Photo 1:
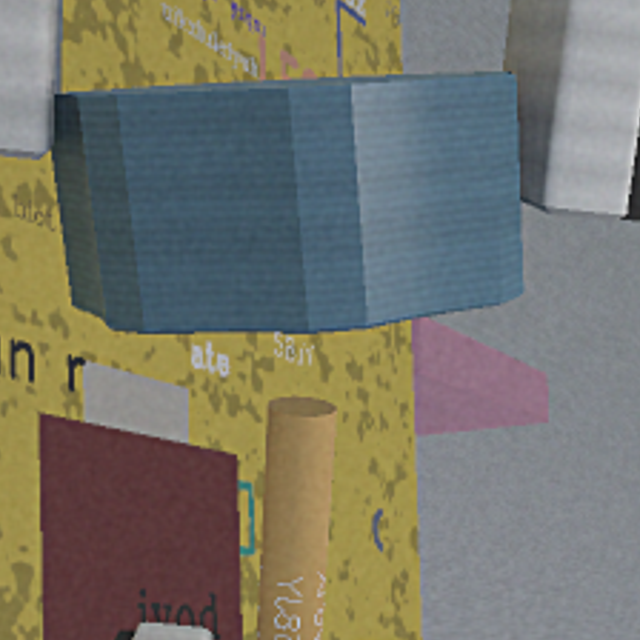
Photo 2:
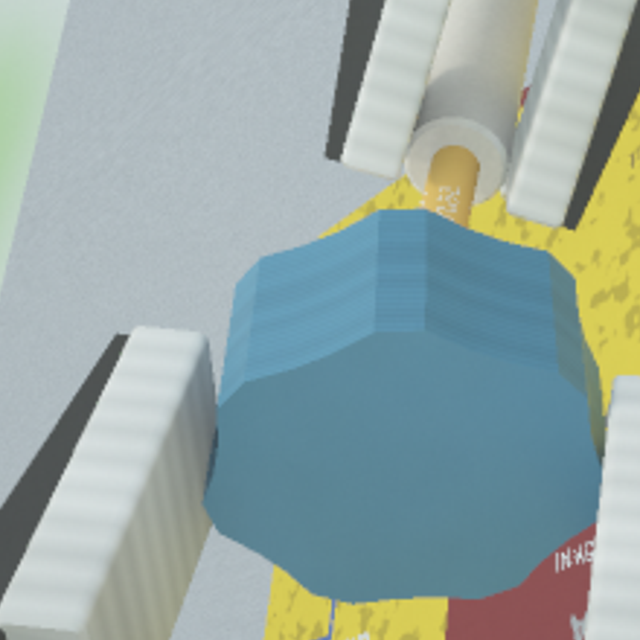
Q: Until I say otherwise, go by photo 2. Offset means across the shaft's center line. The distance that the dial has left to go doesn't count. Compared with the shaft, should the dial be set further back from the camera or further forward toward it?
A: Further back

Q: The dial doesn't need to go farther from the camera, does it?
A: Yes, it does.

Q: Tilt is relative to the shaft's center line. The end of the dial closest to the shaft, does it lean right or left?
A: It leans left.

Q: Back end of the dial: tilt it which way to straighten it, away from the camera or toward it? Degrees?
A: Toward the camera, 3°
